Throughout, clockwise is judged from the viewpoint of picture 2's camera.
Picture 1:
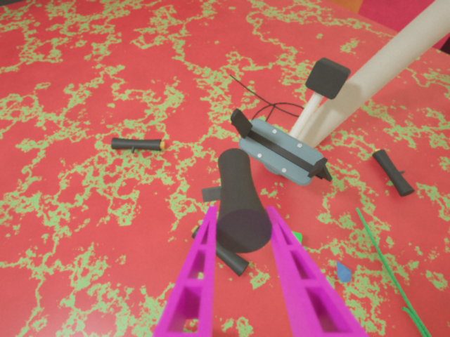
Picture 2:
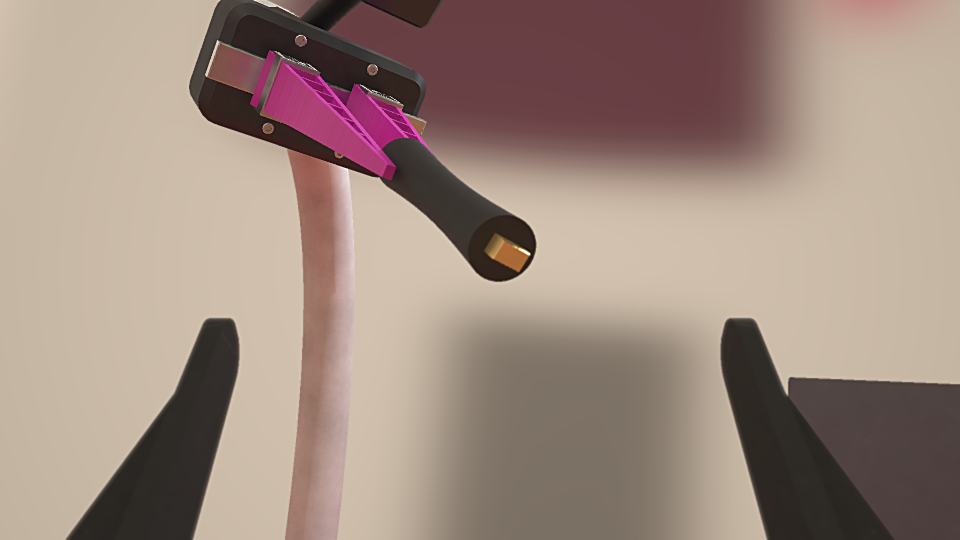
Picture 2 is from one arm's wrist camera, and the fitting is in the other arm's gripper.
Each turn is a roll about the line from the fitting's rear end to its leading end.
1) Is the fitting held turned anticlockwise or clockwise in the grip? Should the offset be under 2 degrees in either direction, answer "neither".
clockwise
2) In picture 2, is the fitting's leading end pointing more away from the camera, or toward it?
toward
